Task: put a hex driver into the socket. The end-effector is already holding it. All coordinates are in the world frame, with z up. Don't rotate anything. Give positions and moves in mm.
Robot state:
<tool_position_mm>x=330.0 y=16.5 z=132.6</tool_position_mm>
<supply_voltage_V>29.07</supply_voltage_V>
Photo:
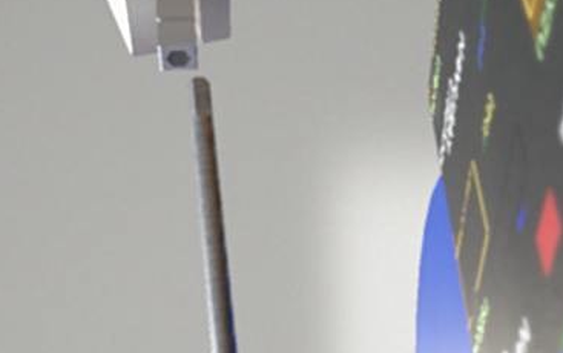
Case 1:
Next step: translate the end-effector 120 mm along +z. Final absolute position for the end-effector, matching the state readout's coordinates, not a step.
x=330.0 y=16.5 z=252.6
